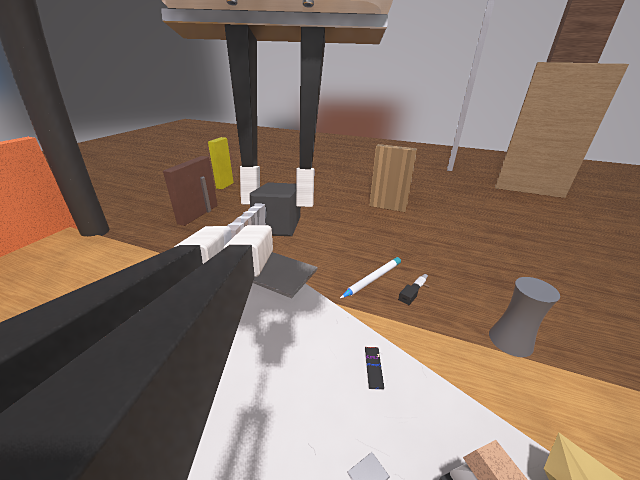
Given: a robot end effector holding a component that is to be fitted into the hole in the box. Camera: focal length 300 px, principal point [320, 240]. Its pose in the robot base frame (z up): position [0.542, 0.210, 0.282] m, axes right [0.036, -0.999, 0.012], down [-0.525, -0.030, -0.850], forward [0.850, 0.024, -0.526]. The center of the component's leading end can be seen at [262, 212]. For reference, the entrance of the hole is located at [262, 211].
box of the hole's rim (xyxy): [258, 205, 266, 218]
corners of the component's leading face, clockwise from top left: [259, 206], [266, 206], [266, 218], [259, 217]
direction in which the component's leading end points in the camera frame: [0.03, -0.29, 0.96]
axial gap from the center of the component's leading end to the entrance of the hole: 13 mm
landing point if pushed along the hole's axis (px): [268, 206]
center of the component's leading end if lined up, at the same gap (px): [256, 217]

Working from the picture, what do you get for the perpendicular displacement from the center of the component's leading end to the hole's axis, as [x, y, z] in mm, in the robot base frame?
[-0.7, 3.0, -2.7]

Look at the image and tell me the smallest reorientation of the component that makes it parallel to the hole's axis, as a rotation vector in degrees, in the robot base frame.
[0, 0, 0]

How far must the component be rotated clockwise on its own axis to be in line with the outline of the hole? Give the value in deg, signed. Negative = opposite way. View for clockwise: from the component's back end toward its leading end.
0.0

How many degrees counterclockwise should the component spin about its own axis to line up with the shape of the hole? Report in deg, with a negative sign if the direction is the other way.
0.0

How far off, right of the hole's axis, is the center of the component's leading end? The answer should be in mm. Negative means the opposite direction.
3

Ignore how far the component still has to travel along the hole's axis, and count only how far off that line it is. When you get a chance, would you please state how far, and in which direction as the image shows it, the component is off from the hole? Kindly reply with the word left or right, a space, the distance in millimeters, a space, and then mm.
right 3 mm

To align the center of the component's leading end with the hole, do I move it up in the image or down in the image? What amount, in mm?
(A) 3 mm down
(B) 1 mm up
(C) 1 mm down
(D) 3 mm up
A

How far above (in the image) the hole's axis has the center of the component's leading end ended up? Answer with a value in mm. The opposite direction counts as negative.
3

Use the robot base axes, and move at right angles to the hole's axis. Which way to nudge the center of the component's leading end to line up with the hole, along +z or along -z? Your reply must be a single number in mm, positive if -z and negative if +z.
3

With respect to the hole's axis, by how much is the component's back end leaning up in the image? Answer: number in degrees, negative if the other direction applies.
0.1
